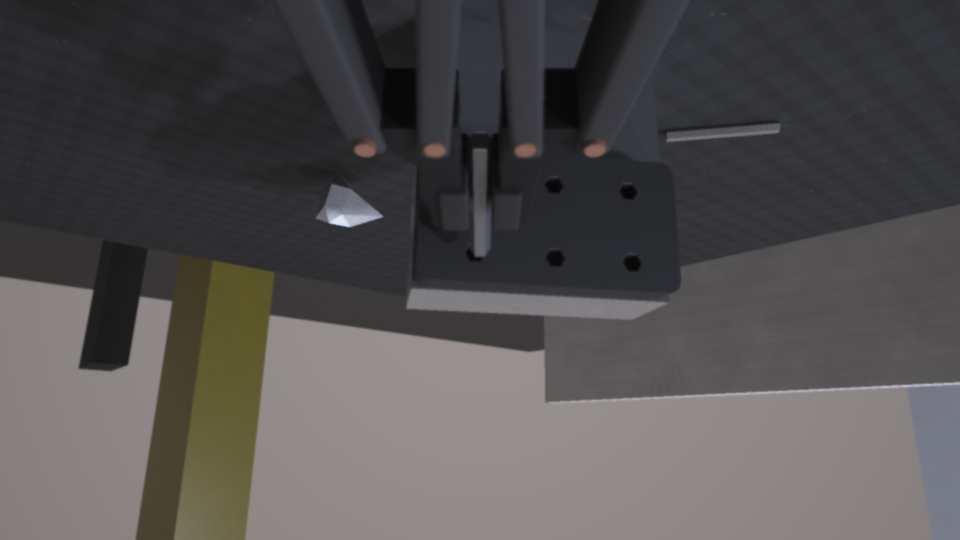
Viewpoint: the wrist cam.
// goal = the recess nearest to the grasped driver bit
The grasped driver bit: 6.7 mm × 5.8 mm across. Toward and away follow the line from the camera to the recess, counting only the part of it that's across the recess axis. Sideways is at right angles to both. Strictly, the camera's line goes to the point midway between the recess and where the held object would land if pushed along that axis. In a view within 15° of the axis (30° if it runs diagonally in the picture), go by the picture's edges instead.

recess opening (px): (474, 252)
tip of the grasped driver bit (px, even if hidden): (480, 248)
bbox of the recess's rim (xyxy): [465, 243, 484, 261]
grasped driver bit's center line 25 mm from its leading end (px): (480, 208)
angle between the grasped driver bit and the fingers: 0°
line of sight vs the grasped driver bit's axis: 28°
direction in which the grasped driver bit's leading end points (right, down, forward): [0.00, 0.44, 0.90]
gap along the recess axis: 8 mm
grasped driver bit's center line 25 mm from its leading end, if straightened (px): (494, 223)
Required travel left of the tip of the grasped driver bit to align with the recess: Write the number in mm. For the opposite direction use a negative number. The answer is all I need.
1
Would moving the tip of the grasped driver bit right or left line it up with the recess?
left
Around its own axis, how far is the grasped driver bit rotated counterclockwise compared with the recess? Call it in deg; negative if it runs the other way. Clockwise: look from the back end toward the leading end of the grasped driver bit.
0
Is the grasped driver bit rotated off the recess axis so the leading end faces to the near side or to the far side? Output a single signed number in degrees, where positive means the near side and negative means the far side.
5
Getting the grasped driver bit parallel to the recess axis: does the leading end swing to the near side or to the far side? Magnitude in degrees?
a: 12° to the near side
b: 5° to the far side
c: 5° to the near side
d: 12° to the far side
b
